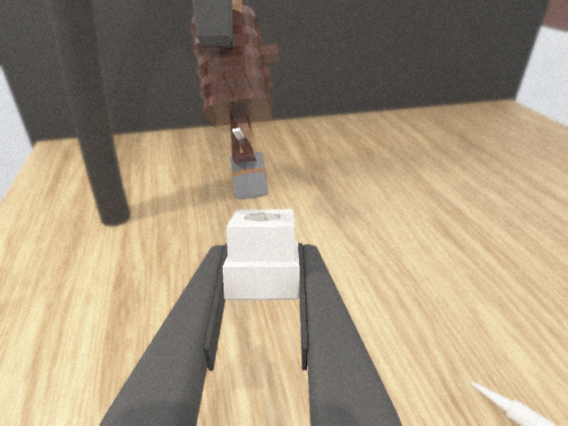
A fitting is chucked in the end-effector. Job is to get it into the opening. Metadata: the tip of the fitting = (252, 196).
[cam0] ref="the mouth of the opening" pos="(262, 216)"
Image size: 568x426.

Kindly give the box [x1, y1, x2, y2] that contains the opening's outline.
[244, 212, 280, 221]

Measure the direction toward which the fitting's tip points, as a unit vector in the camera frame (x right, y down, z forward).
[0.15, 0.99, -0.06]

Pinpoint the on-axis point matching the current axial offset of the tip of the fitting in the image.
(262, 196)

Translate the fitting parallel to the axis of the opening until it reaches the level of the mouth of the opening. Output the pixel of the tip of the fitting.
(253, 217)

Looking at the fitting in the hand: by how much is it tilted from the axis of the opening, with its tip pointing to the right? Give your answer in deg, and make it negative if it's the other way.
6.9

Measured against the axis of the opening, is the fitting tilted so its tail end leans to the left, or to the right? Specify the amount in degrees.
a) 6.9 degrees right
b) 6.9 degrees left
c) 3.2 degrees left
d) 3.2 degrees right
b

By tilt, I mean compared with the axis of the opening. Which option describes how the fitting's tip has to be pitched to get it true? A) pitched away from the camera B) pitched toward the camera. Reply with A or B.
A

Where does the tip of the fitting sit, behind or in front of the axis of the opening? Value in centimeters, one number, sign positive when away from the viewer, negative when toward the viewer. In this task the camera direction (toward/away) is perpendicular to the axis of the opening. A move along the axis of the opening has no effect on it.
-0.05
